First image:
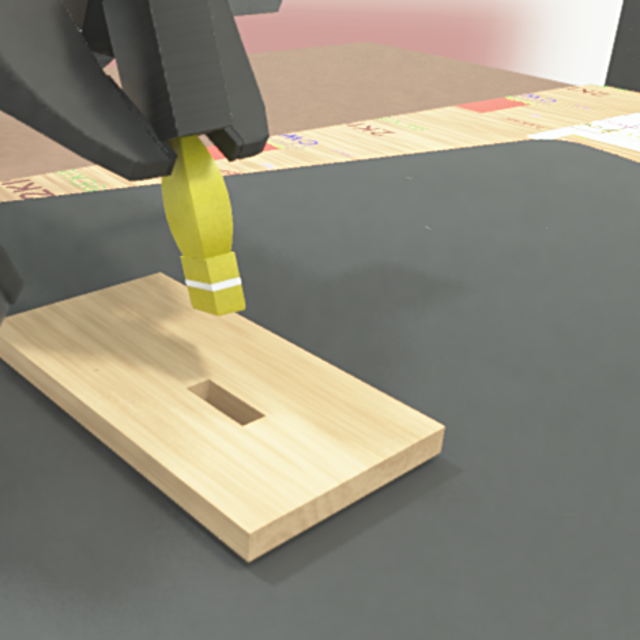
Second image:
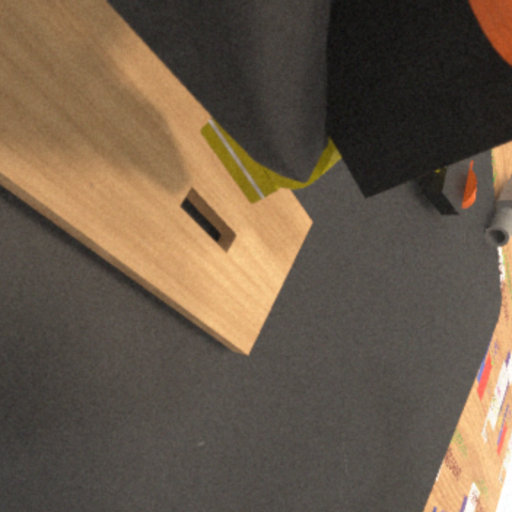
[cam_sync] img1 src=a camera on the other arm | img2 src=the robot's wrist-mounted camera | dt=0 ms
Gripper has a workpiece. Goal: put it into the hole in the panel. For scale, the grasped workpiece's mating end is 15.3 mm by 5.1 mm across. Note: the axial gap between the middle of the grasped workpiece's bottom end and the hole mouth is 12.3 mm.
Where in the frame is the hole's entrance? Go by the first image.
(225, 401)
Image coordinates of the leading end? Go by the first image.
(218, 309)
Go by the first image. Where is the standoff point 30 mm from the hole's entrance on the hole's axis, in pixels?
(229, 239)
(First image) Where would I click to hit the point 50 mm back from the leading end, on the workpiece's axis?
(154, 19)
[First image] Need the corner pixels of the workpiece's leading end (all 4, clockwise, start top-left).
(193, 308), (217, 302), (244, 309), (218, 316)
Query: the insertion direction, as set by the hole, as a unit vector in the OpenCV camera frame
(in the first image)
[-0.03, 0.88, 0.47]
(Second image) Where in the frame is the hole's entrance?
(210, 221)
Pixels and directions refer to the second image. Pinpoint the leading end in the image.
(235, 163)
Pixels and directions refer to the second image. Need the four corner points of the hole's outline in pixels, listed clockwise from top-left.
(191, 186), (237, 234), (226, 253), (179, 206)
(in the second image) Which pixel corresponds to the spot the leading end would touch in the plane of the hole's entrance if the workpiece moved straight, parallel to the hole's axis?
(193, 166)
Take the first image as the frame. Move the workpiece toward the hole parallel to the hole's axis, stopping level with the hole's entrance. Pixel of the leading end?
(216, 369)
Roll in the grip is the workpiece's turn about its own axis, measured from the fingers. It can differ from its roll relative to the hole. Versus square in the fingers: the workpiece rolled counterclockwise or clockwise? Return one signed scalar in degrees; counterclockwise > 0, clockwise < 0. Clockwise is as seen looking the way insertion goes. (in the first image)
-19
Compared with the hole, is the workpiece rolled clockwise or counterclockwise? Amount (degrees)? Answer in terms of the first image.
clockwise, 19°
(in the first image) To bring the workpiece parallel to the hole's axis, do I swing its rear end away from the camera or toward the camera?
toward
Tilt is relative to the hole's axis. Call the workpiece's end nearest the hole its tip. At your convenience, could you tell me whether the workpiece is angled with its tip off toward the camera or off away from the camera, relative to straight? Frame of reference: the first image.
Toward
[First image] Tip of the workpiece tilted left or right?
Right
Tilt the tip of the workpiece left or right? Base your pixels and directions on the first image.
Left
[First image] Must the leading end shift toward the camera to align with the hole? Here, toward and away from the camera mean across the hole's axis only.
yes
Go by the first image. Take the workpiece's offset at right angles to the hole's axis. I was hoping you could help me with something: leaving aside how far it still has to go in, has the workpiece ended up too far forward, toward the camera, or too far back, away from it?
back
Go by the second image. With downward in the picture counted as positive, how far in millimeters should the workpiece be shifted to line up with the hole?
+11.2 mm
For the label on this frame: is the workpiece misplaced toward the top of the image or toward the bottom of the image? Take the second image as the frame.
Top
